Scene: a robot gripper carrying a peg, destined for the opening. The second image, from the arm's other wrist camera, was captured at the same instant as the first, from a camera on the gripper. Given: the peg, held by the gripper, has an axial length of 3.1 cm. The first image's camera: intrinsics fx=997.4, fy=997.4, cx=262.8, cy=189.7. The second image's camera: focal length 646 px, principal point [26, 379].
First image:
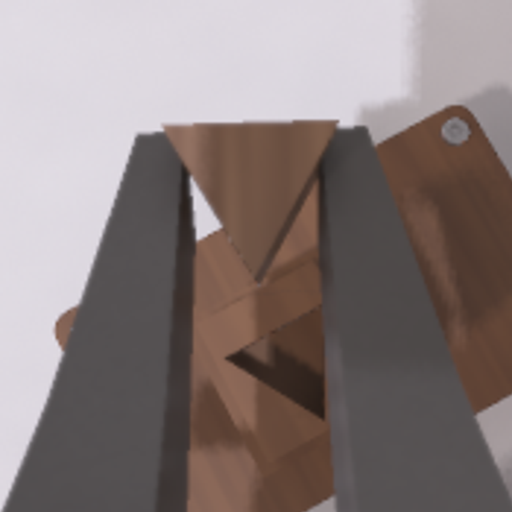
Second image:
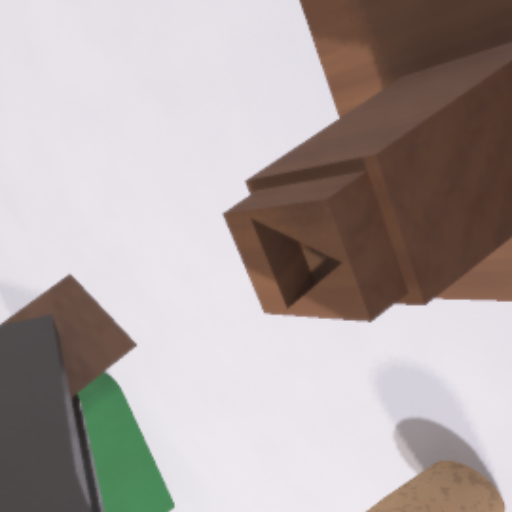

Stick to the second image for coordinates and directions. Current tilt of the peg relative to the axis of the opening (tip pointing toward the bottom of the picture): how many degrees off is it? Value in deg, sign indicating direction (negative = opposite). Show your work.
Tip at [98, 321]
10 mm back along its center line: [53, 355]
If it were straight, that would be at [51, 353]
The difference has a component of 3.3 px toward the bottom of the picture
At about 6.1 px/mm, that's 3.3 / 6.1 = 0.5 mm
Its back end leans asin(0.5 / 10) = 3° that way, so its tip points toward the top of the picture
=> -3
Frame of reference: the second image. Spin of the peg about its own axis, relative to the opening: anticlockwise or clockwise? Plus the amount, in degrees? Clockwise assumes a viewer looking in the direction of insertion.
Clockwise, 27 degrees
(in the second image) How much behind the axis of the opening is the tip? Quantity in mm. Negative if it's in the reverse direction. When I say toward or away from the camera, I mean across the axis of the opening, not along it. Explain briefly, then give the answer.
Tip at [98, 321], opening at [291, 264]
Gap along the axis ≈ 25.4 mm
Pushed straight in, it lands at [210, 244]
Its miss has a component of 54.1 px away from the viewer
Scale that way ≈ 3.68 px/mm
Offset = 54.1 / 3.68 = 14.7 mm
=> 14.7
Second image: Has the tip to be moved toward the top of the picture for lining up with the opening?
No
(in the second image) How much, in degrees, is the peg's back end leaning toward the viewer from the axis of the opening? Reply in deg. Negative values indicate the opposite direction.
3
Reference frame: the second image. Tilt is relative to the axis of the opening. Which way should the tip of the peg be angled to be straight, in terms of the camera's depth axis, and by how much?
Toward the camera, 3°
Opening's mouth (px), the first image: [291, 359]
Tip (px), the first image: [256, 209]
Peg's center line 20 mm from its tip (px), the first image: [253, 188]
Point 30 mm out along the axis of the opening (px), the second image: [142, 371]
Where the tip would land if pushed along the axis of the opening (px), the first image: [259, 239]
